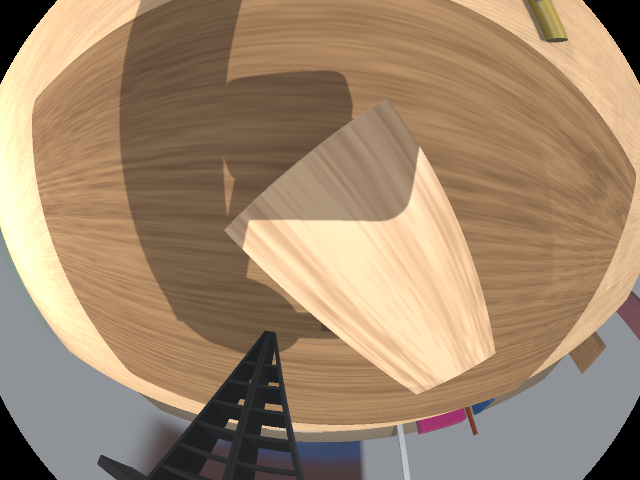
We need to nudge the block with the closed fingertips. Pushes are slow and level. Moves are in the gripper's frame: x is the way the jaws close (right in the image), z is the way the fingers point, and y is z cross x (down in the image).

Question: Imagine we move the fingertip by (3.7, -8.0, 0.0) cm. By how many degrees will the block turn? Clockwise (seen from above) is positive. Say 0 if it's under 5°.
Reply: 33

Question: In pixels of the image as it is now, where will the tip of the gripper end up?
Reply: (351, 190)

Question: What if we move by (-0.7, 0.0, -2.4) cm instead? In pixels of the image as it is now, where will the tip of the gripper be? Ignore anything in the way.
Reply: (249, 372)

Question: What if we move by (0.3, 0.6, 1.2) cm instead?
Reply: (280, 329)

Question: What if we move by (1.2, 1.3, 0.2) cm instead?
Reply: (294, 349)

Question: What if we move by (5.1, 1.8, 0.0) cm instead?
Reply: (359, 358)

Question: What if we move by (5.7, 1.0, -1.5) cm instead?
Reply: (375, 371)

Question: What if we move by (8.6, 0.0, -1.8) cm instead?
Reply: (433, 362)
